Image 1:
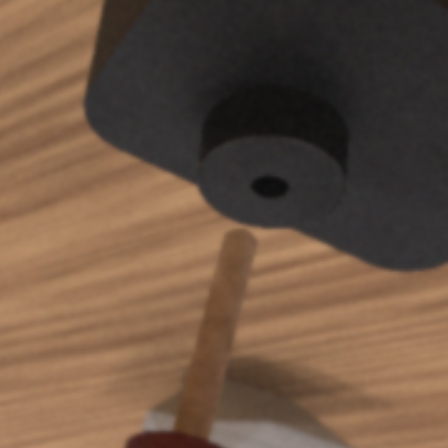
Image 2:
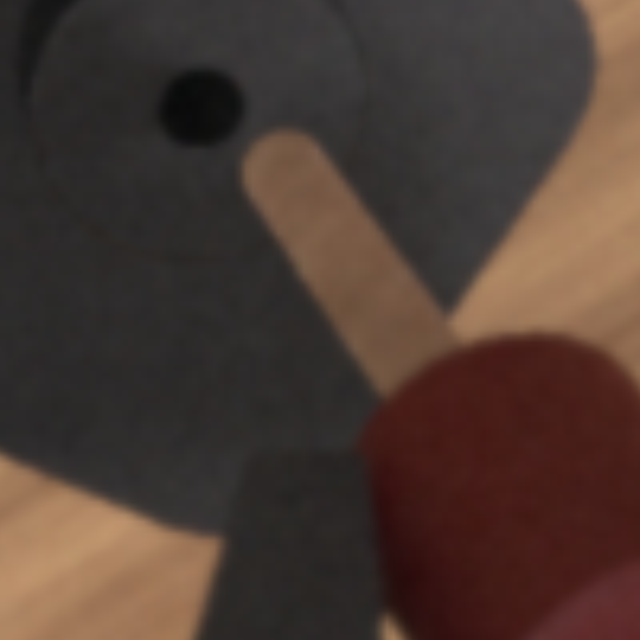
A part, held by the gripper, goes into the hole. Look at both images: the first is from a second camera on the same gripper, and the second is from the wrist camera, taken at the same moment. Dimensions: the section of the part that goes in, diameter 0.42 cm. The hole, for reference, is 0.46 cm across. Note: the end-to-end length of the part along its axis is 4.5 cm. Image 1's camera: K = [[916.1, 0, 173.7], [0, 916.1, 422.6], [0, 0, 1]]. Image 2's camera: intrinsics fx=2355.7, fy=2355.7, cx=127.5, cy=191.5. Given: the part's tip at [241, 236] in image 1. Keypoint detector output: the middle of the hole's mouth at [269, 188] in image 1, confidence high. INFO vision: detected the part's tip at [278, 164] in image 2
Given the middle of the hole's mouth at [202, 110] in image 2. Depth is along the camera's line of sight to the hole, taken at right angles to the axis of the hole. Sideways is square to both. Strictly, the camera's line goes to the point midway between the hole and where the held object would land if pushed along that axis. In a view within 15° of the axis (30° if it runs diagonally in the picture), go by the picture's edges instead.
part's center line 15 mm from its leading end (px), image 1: [214, 342]
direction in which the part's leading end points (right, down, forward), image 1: [0.24, -0.89, 0.38]
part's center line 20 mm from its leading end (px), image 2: [414, 356]
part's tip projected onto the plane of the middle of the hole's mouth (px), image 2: [253, 108]
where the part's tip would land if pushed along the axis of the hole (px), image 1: [247, 185]

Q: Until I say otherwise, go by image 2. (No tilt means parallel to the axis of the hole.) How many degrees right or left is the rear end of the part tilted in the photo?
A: 6° right.

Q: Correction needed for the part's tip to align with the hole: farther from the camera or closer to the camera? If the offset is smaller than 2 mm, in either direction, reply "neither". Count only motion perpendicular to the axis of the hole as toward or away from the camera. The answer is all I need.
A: neither

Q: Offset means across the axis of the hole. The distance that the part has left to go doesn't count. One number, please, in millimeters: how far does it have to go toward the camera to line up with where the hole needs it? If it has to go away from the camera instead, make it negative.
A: +1.1 mm

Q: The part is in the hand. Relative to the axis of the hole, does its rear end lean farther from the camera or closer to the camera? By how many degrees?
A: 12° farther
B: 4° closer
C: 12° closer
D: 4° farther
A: D

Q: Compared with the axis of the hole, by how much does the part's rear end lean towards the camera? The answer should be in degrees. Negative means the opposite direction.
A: -4

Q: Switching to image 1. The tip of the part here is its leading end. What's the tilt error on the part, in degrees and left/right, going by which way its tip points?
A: 7° right

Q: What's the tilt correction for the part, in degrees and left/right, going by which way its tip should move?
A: 7° left

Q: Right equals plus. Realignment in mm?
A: 2.8 mm

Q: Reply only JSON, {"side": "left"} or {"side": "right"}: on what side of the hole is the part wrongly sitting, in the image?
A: {"side": "left"}
